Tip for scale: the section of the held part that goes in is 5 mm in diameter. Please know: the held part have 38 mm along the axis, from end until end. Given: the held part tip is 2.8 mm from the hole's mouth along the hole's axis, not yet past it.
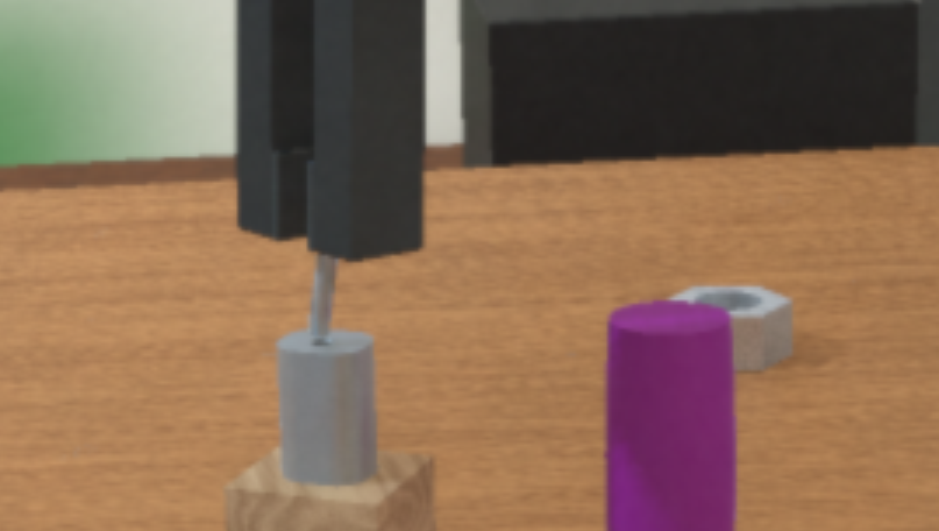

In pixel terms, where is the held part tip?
[318, 333]

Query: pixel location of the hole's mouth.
[322, 342]

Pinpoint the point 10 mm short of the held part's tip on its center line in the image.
[323, 293]

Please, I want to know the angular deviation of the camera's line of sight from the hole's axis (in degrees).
73

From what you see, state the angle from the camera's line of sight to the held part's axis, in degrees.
69

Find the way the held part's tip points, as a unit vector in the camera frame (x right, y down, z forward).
[-0.10, 0.94, 0.34]

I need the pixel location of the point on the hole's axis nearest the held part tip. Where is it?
[322, 330]

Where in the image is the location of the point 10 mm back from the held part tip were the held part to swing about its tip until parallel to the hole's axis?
[316, 292]

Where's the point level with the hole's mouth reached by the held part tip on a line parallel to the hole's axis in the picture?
[318, 345]

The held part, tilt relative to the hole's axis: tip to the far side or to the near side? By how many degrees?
Can't tell exactly from this view: somewhere between 17° to the near side and 19° to the far side. I'd look again from closer, or from another side.

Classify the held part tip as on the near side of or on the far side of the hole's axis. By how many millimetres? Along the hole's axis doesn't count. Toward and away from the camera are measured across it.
Unclear from this view: probably between 10.0 mm to the near side and 2.0 mm to the far side. A closer look or another angle would help.

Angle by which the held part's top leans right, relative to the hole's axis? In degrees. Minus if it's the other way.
8

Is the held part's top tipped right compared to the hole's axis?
yes
